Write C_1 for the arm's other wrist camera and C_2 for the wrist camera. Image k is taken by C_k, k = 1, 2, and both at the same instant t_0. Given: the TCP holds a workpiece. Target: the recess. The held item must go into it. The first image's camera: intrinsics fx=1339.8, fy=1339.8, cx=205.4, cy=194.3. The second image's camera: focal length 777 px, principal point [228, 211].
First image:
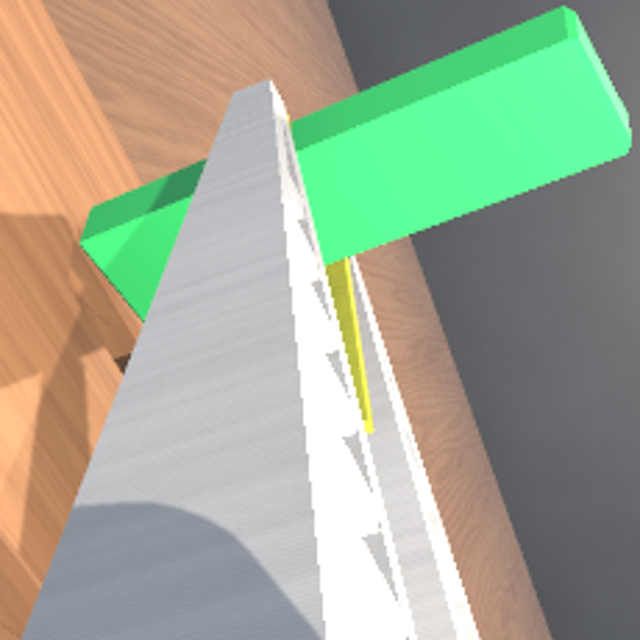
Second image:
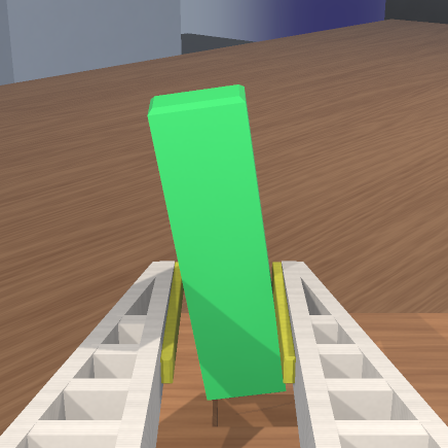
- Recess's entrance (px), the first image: [112, 319]
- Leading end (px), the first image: [115, 271]
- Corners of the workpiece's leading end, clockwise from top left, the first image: [87, 219], [150, 296], [143, 323], [79, 245]
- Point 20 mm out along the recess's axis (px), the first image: [245, 271]
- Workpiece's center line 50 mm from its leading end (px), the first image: [446, 139]
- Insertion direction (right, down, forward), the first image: [-0.92, 0.34, 0.21]
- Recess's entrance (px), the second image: [268, 406]
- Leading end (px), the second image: [246, 387]
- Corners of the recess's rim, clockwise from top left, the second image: [217, 390], [316, 390], [322, 424], [217, 424]
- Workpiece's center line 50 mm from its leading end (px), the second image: [212, 193]
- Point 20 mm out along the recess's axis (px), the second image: [270, 326]
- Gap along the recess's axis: 0.003 m
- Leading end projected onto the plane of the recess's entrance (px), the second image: [246, 397]
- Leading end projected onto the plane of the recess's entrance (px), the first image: [98, 277]

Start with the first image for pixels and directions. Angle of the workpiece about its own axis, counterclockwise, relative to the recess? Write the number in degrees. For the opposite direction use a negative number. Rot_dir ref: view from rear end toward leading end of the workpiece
0

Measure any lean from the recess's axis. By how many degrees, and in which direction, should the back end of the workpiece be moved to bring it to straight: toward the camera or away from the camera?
13°, away from the camera

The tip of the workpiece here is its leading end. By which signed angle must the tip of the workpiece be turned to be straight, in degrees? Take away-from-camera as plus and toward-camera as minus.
-13°

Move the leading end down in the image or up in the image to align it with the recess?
Down

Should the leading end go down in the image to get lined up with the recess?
Yes

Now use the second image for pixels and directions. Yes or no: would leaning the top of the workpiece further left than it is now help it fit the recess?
no

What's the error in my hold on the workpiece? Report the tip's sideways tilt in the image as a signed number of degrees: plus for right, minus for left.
8°

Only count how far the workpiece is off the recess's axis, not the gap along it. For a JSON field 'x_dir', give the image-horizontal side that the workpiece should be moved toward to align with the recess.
right

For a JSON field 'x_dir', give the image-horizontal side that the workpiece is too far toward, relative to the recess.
left
